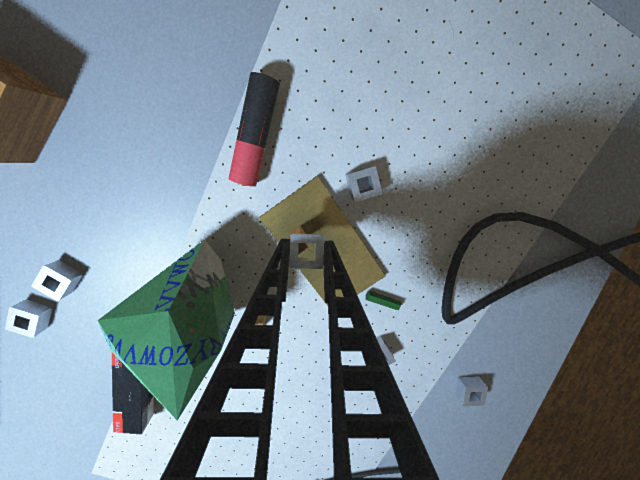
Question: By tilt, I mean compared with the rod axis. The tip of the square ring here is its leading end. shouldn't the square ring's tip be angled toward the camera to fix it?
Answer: yes

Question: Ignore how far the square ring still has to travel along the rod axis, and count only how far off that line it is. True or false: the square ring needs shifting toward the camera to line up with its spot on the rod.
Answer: True

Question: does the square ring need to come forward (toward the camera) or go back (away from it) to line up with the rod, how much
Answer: forward, 1.5 mm

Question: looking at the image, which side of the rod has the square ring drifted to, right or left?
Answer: right
